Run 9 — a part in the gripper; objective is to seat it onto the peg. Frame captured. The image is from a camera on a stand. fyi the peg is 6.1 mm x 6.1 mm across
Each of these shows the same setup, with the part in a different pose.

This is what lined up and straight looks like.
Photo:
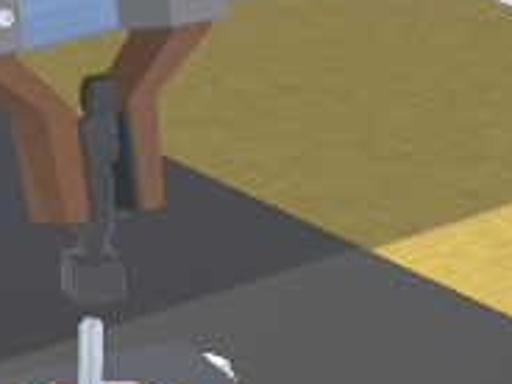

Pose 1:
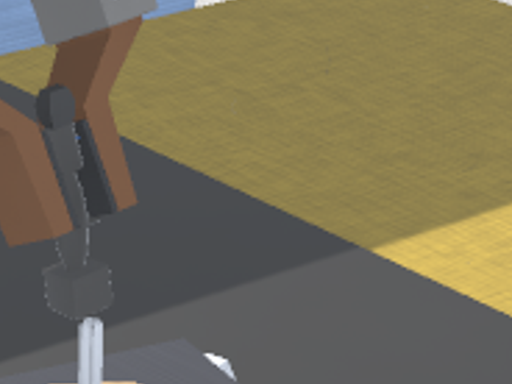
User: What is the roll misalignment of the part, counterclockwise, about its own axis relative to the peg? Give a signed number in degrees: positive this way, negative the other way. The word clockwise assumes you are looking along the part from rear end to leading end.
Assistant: +13
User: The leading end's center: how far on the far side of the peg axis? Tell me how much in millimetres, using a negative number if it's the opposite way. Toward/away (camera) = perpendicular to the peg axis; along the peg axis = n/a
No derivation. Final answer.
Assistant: -2

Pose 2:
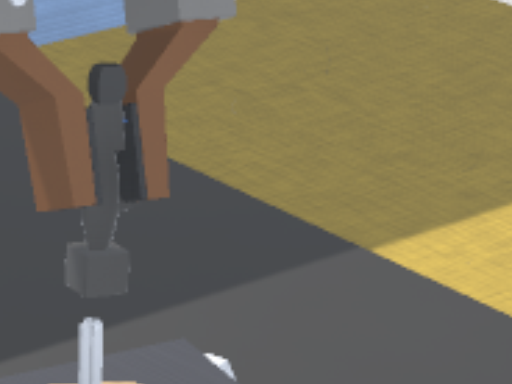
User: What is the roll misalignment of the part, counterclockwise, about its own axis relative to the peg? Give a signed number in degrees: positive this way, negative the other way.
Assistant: 0
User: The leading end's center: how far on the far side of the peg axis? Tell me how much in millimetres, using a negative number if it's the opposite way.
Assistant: +3

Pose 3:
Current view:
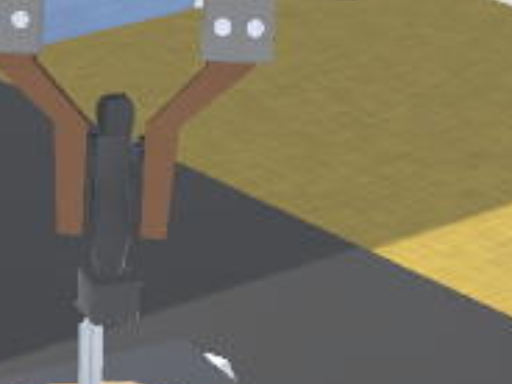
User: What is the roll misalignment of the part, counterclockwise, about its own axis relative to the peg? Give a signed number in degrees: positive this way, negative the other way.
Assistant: -6
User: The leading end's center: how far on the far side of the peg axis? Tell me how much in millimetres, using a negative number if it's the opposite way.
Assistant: -4

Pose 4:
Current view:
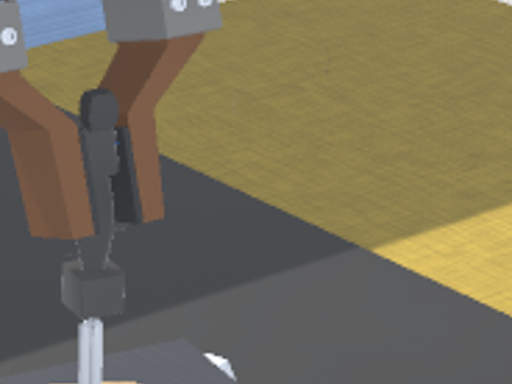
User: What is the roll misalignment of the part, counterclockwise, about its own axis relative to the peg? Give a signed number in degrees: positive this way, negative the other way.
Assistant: 0
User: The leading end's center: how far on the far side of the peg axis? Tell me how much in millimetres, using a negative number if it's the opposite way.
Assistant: 0
